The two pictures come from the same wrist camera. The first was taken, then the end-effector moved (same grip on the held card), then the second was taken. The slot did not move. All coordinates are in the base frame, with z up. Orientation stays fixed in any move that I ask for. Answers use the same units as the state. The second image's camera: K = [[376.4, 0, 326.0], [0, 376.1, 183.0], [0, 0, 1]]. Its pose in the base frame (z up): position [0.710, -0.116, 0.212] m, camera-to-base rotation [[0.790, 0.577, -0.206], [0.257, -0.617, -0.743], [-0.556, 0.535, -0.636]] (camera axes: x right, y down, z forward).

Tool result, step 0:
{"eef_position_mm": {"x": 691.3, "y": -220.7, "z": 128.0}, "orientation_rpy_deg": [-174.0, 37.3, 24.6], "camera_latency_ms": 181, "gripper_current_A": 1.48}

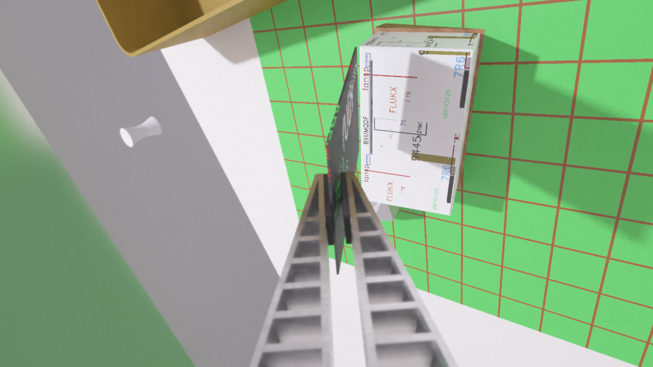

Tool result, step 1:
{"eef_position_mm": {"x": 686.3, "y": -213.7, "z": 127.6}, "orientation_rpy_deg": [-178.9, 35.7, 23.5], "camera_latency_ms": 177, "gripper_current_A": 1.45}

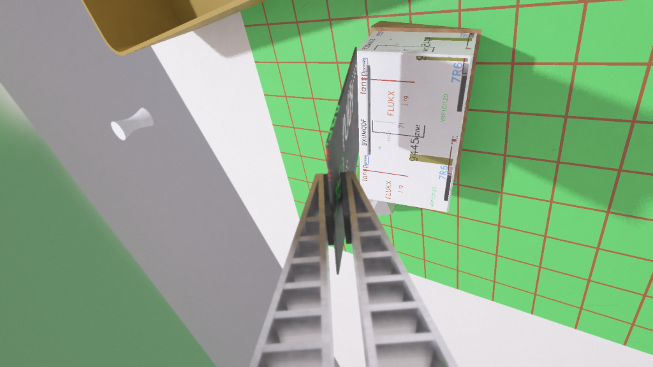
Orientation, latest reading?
[-178.9, 35.7, 23.5]

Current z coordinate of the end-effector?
127.6

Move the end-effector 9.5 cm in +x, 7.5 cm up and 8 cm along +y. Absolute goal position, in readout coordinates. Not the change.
{"x": 781.3, "y": -133.7, "z": 202.6}

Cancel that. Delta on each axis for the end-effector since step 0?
{"x": -5.0, "y": 7.0, "z": -0.4}
